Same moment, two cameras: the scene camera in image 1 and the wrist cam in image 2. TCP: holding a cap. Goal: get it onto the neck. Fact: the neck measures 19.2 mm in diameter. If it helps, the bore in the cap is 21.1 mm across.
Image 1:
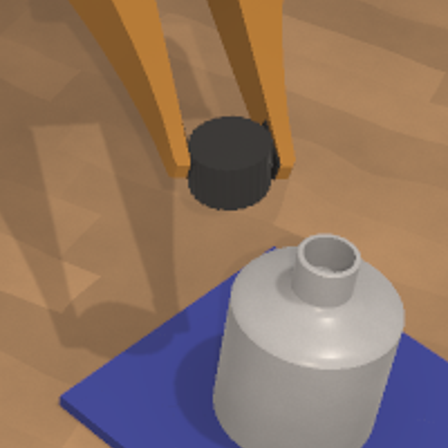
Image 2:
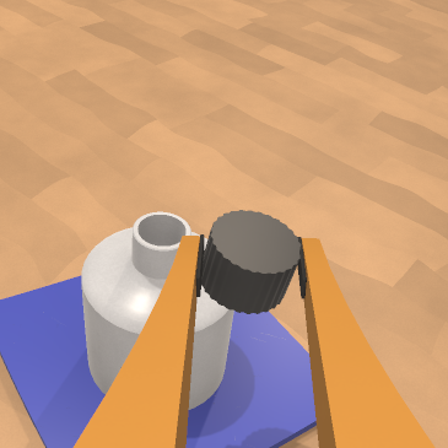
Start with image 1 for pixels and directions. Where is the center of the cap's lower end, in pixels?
(229,183)
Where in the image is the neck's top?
(329,254)
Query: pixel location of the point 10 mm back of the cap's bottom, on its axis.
(229,158)
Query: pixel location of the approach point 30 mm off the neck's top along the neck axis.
(348,177)
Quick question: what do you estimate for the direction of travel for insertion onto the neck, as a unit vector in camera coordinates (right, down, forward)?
[-0.03, 0.68, 0.73]
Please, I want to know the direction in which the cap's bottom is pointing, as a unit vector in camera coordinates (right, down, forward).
[0.10, 0.66, 0.74]
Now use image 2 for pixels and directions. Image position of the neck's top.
(162,229)
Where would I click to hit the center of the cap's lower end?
(242,280)
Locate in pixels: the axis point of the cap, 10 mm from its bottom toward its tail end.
(251,255)
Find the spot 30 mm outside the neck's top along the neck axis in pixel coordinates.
(166,153)
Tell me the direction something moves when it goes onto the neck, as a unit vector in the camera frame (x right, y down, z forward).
[-0.16, 0.89, 0.44]
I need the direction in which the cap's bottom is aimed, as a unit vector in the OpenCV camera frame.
[-0.29, 0.86, 0.41]
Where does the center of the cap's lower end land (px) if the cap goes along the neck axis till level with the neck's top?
(239,298)
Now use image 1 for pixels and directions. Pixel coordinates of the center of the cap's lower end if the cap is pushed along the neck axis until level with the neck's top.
(226,201)
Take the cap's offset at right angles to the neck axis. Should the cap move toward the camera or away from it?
toward
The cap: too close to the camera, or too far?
Too far
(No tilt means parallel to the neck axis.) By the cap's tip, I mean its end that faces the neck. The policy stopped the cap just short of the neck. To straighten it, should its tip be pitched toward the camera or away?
Its tip should be pitched toward the camera.
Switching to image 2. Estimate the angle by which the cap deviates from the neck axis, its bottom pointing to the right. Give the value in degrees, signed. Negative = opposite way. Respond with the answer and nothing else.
-7
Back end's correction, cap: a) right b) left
b
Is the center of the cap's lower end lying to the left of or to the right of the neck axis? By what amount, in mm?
25.6 mm right
